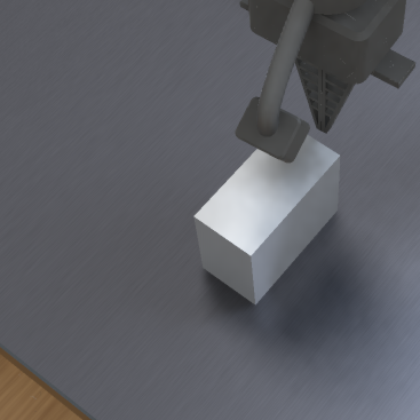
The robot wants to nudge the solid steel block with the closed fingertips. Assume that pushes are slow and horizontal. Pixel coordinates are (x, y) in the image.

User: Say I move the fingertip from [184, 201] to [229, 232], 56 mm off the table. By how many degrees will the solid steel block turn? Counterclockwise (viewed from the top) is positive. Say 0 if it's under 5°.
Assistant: 23
